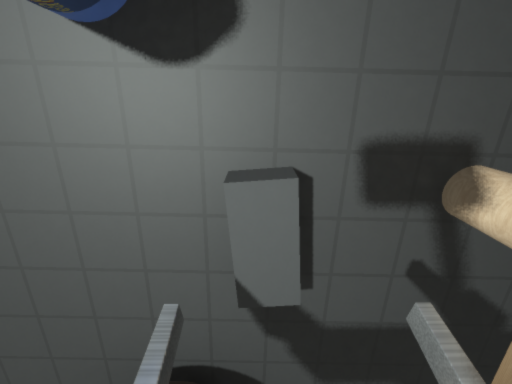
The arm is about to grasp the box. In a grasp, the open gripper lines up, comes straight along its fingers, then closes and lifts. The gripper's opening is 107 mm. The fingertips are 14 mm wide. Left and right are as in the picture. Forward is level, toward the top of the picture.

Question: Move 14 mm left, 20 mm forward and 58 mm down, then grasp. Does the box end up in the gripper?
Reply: Yes

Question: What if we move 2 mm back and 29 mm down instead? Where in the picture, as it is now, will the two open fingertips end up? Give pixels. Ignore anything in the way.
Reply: (196, 276) and (380, 274)

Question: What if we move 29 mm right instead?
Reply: (243, 312) and (472, 311)
